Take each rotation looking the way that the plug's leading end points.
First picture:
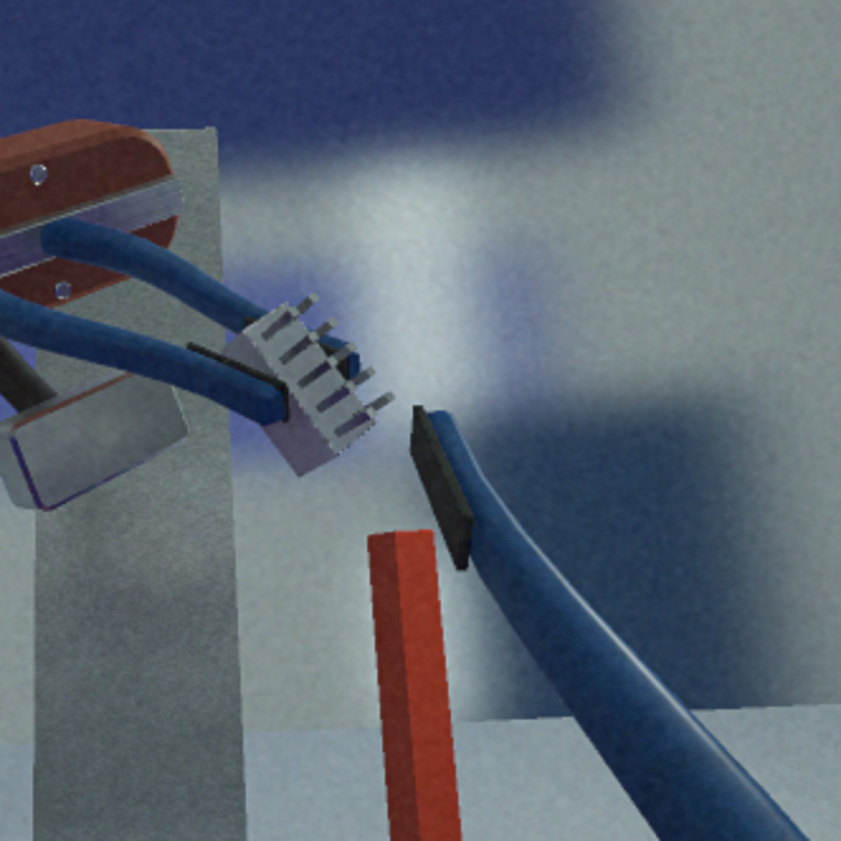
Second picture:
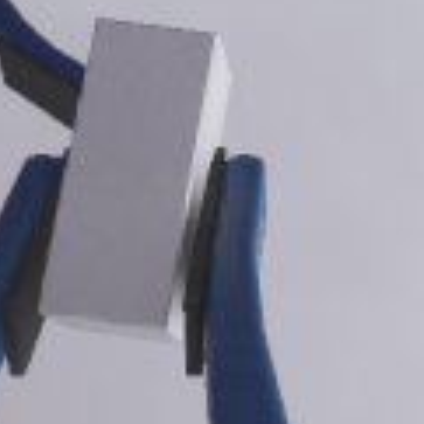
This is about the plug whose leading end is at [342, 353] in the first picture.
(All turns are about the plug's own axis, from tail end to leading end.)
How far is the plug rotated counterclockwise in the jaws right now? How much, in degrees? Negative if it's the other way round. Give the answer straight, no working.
-8

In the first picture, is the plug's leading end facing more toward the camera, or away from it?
Toward
